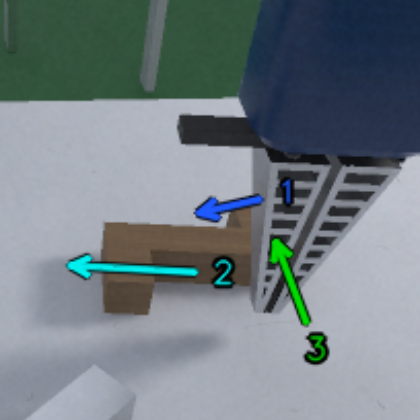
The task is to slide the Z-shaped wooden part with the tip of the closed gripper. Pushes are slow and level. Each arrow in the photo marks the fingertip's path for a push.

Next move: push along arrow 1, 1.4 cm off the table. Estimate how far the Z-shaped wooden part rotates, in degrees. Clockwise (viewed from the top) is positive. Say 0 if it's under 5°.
0
